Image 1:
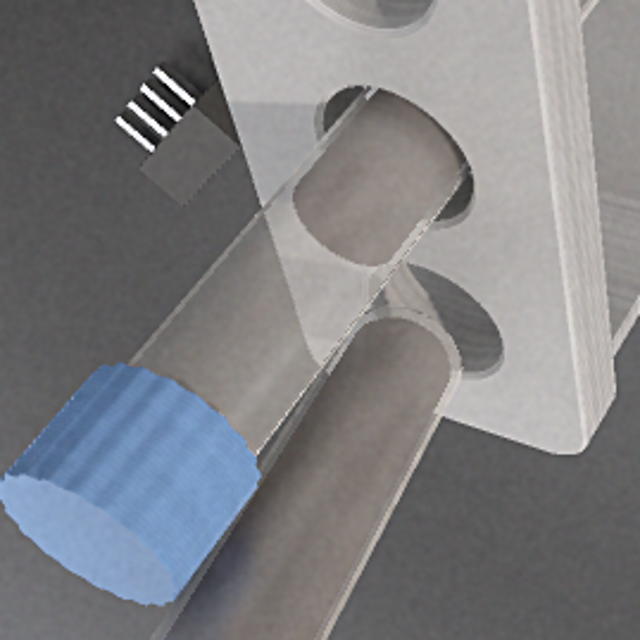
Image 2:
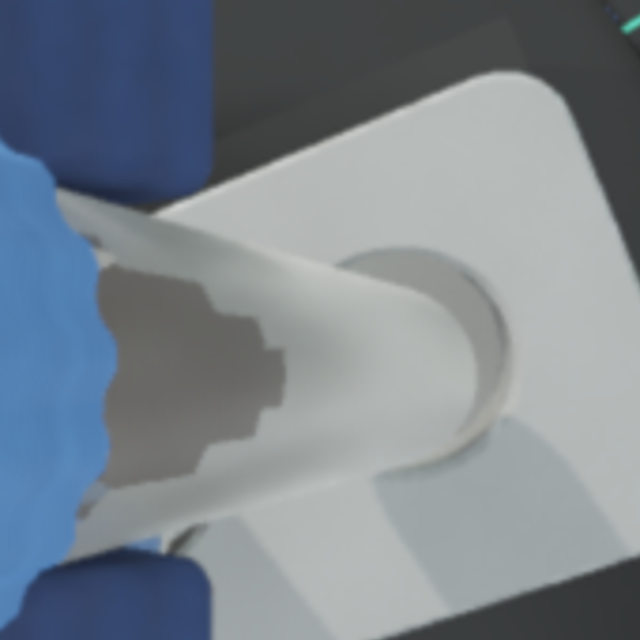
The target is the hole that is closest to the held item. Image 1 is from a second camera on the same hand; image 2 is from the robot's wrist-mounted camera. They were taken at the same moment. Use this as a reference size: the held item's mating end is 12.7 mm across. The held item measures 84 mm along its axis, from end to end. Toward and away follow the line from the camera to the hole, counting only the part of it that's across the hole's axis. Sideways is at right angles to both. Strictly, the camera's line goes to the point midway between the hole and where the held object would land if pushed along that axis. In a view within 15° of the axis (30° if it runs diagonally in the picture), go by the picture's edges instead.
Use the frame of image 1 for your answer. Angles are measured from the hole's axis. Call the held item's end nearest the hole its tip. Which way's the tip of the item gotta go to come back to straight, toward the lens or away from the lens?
Toward
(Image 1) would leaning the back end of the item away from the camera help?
yes
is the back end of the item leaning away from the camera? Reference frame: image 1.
no
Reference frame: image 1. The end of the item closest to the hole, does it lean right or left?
It leans left.
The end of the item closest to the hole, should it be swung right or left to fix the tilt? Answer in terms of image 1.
It should be swung right.
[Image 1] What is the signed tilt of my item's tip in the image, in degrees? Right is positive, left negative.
-4°
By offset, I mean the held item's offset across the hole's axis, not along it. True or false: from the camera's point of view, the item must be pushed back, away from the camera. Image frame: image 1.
True
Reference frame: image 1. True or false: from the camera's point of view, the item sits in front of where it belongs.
True
